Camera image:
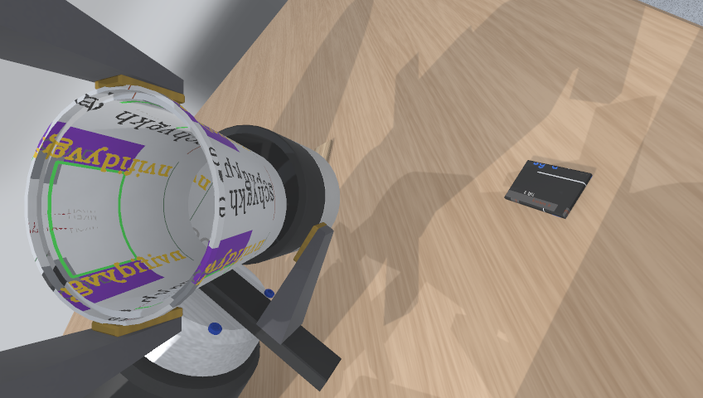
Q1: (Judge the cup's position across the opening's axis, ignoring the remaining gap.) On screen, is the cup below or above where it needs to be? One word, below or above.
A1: below
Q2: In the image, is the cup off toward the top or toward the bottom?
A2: Bottom
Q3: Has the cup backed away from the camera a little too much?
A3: Yes
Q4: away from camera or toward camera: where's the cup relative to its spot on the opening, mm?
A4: away from camera, 1.0 mm
